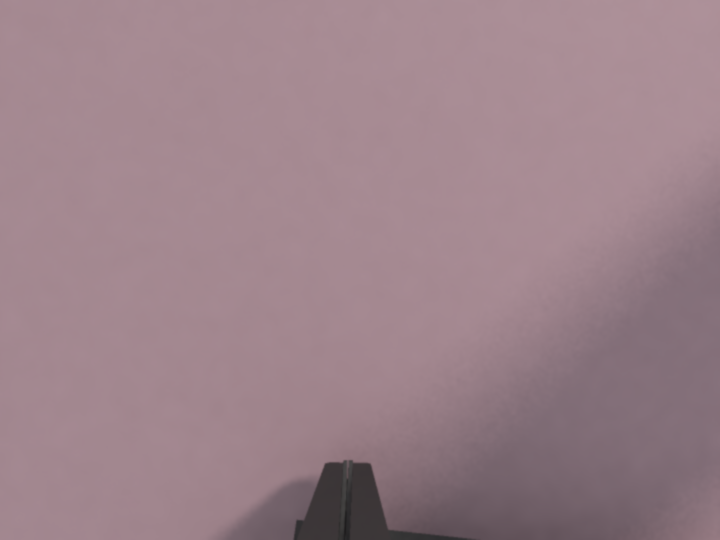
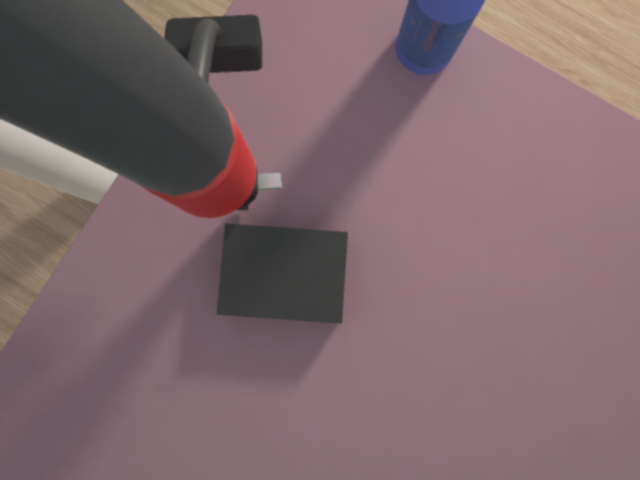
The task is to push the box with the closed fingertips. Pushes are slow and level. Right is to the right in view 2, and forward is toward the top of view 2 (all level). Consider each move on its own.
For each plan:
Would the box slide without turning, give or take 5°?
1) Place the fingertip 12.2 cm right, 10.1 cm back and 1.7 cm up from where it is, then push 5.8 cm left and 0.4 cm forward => No.
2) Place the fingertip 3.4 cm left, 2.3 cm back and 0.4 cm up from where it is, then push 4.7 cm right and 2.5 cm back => Yes.
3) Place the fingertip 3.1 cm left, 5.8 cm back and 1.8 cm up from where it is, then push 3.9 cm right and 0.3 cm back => Yes.
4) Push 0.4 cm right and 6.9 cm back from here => No.
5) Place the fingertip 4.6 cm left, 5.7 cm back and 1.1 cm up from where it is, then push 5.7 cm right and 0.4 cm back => Yes.
